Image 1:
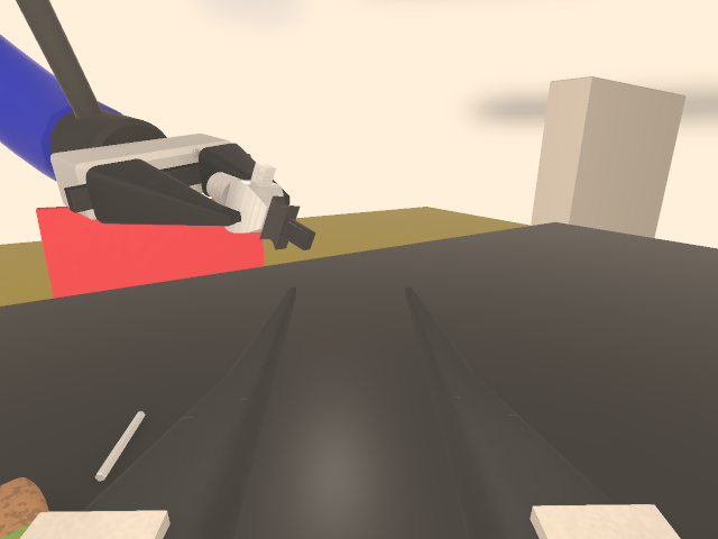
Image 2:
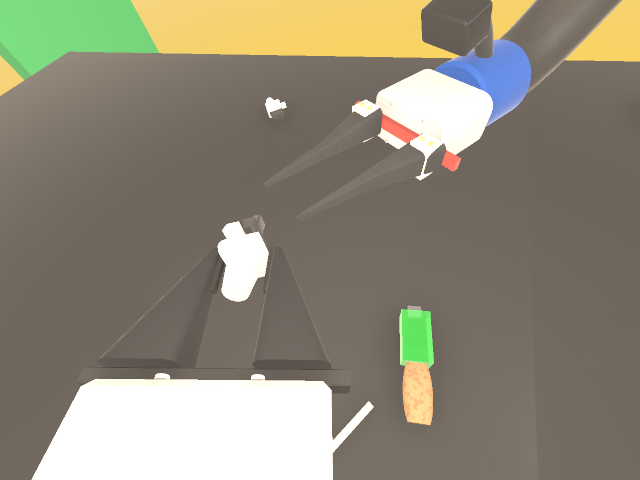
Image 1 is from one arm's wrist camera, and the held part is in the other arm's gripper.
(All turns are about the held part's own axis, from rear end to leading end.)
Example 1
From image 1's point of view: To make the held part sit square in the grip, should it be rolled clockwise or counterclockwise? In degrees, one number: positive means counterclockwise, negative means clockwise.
16
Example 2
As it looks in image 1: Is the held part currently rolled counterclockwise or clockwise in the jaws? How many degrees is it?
16° clockwise
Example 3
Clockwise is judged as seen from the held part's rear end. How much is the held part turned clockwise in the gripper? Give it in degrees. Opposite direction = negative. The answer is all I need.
-16
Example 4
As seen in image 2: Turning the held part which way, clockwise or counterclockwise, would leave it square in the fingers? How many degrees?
16° clockwise
